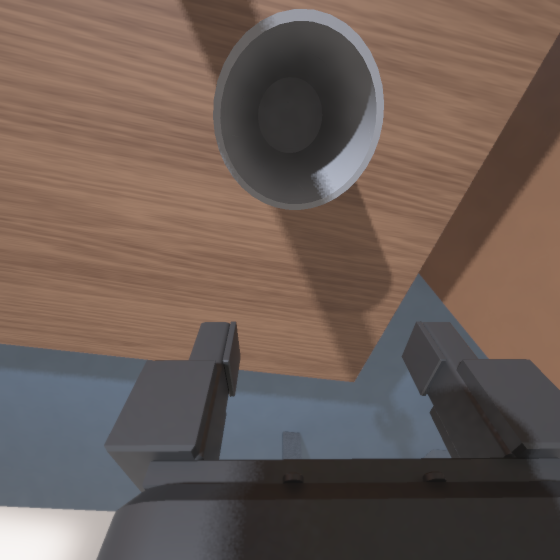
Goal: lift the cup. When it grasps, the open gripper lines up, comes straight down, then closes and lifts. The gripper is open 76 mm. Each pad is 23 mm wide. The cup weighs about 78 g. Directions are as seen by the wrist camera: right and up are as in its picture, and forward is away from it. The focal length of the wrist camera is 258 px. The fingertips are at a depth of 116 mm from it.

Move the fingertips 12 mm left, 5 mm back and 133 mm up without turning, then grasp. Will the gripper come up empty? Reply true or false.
true
